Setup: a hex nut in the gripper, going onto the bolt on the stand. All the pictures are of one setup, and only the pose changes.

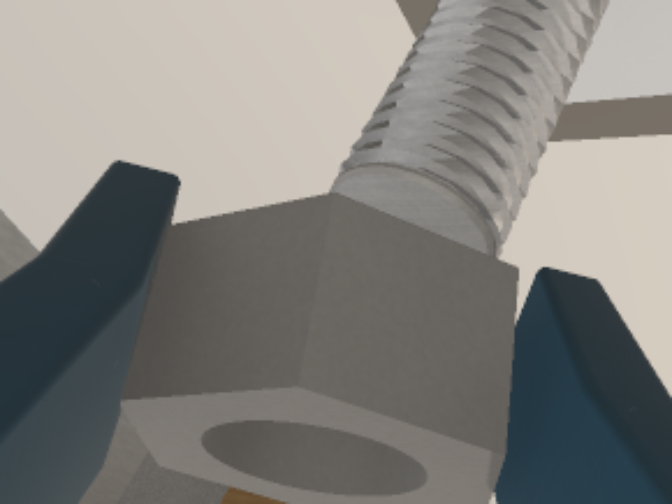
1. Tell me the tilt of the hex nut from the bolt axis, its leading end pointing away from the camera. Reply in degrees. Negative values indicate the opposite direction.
-3
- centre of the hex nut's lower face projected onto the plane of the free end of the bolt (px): (390, 201)
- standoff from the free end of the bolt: 14.3 mm

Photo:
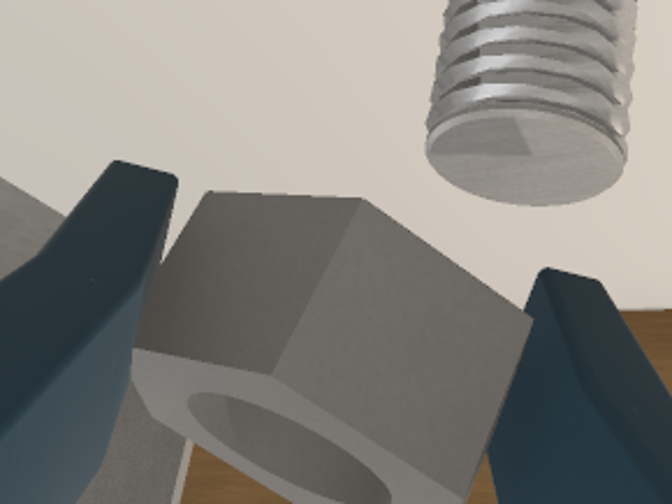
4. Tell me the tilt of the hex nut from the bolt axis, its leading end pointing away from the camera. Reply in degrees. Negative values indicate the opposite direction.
6
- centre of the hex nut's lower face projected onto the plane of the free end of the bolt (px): (387, 168)
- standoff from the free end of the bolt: 16.9 mm

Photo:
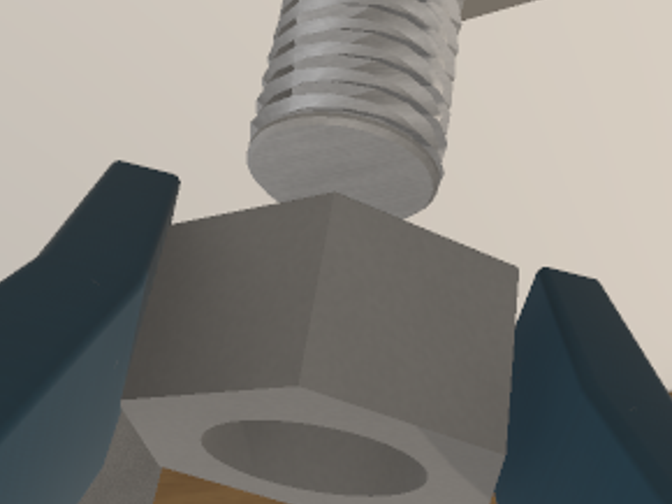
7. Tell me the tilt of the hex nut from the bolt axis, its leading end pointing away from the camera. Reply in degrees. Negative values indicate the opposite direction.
0
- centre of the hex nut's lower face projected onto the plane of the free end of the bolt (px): (357, 204)
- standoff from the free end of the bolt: 11.7 mm

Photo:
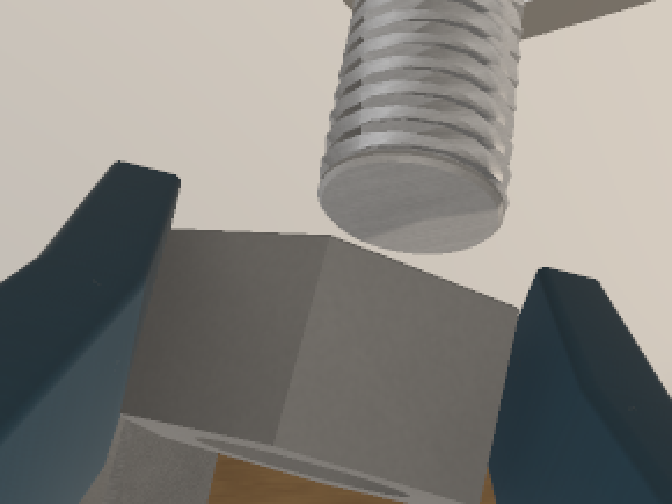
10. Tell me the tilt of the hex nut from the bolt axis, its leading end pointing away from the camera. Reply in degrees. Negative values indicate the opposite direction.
-12
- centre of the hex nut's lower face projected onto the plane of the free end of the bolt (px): (362, 202)
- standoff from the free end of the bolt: 12.3 mm

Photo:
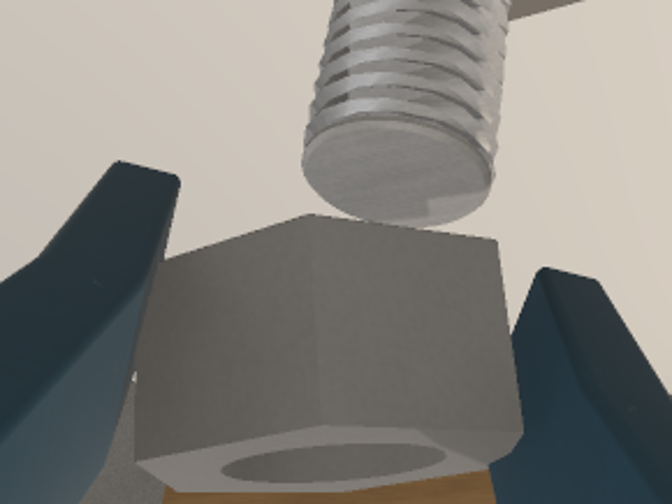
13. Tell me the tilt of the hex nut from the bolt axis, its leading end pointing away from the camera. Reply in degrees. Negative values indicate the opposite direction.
-7
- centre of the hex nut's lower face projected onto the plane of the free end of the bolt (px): (340, 186)
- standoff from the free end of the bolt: 13.7 mm

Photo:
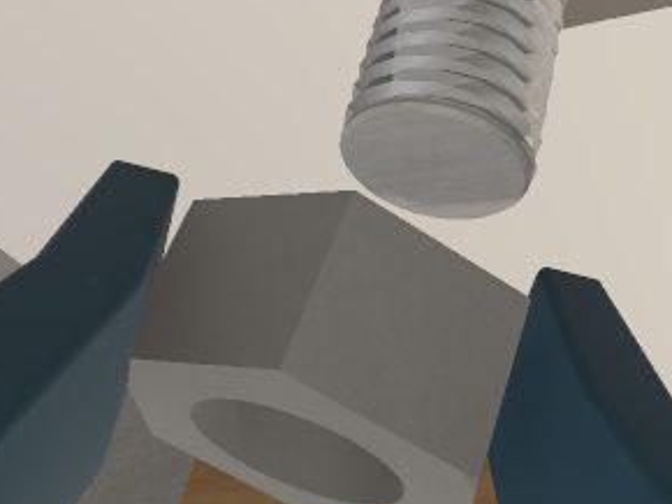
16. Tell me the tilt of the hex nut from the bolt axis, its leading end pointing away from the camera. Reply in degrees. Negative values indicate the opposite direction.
0
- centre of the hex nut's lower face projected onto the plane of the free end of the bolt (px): (386, 189)
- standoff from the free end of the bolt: 14.9 mm
